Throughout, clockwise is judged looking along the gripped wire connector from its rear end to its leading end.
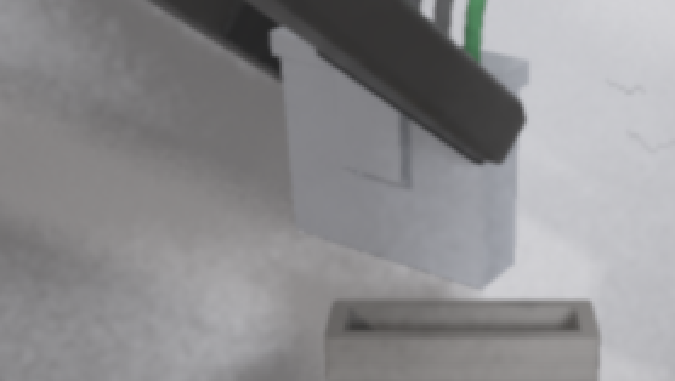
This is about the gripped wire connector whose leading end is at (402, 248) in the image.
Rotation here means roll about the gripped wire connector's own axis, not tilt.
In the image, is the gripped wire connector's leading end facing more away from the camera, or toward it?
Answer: away
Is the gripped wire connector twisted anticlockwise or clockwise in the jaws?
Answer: anticlockwise
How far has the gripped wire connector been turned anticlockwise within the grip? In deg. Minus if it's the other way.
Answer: 27
